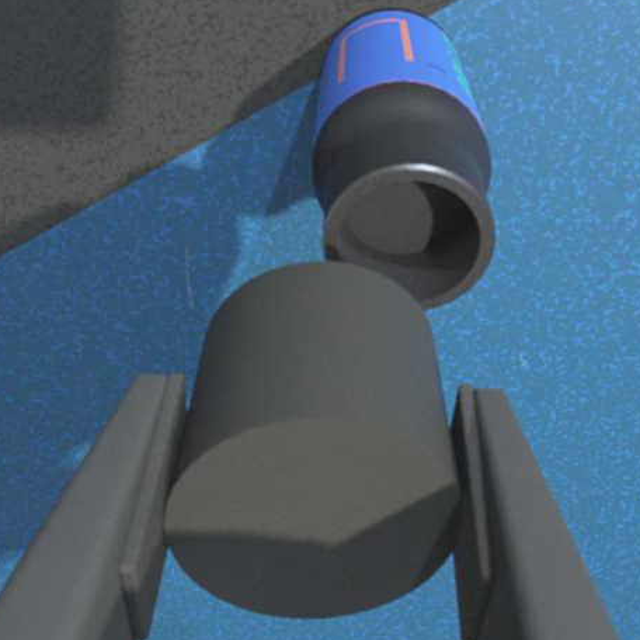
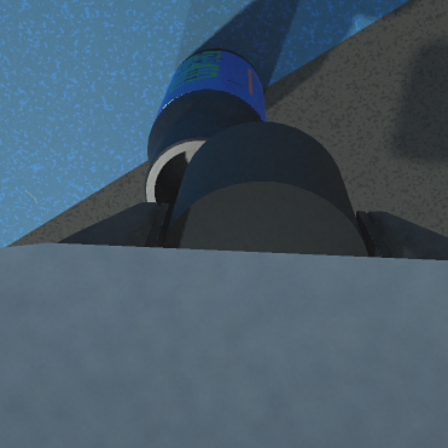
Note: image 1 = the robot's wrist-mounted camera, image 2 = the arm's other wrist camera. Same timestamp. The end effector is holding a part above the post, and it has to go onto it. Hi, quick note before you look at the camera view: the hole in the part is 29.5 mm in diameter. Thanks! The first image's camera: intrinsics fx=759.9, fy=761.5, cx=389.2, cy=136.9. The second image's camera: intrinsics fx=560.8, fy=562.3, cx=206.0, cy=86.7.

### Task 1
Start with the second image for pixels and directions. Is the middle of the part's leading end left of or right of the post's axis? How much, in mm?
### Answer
right, 13.4 mm
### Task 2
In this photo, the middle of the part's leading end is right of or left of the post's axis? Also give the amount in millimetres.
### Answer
right, 13.4 mm
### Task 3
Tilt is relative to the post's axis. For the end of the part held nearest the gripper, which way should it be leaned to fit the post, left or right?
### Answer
right
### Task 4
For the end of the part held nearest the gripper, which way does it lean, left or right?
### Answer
left
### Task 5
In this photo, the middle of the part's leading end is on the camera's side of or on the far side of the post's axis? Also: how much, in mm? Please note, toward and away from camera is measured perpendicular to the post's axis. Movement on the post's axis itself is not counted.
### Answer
camera's side, 8.9 mm
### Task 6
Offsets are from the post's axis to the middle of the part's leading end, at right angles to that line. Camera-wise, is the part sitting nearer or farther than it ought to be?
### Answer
nearer
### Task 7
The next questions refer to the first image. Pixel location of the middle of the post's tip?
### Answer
(409, 243)
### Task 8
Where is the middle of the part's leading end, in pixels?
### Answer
(320, 354)
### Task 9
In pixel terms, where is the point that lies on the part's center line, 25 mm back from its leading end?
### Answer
(316, 501)
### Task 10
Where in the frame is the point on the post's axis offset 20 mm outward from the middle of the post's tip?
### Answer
(417, 321)
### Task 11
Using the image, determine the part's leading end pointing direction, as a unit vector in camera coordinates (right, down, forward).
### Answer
[-0.06, -0.44, 0.89]
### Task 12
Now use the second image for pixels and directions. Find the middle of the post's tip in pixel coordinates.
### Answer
(202, 193)
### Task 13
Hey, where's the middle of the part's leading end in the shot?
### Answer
(261, 198)
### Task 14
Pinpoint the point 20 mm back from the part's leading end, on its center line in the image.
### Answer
(262, 250)
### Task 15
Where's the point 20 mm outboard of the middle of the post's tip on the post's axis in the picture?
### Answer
(196, 238)
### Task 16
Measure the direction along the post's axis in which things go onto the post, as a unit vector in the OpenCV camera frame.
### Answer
[0.06, -0.29, 0.96]
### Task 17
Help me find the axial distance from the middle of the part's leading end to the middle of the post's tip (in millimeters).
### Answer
17.7 mm
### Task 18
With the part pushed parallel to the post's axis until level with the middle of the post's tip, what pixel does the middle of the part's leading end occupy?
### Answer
(259, 162)
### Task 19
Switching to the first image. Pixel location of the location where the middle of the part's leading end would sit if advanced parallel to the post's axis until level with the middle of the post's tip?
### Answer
(325, 283)
